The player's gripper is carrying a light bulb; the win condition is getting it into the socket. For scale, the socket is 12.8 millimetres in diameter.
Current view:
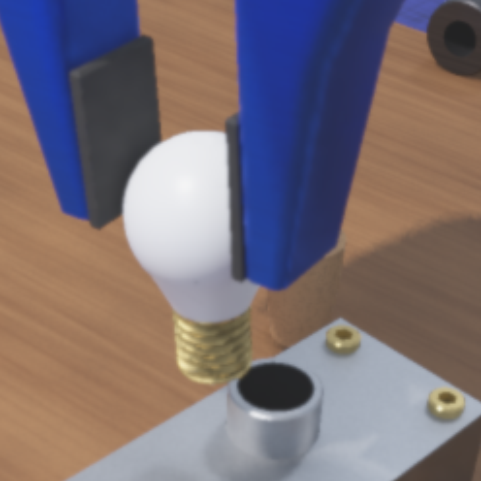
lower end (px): (215, 362)
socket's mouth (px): (275, 386)
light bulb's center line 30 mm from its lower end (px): (205, 190)
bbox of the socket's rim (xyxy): [237, 362, 314, 412]
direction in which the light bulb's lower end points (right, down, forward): [-0.01, 0.76, 0.65]
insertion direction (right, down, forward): [-0.07, 0.74, 0.67]
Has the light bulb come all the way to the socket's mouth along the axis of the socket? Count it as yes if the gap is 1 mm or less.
no
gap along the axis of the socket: 7.0 mm
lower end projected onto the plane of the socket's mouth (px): (214, 397)
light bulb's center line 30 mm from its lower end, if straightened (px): (218, 193)
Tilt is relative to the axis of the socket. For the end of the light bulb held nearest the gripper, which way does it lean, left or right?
left
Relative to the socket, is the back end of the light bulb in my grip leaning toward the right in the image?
No
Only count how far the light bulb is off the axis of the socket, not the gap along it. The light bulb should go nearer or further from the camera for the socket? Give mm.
Further, 3.4 mm.
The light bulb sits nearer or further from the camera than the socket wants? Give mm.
Nearer, 3.4 mm.
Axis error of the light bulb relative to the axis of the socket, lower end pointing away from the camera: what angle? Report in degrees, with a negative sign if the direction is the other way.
-1
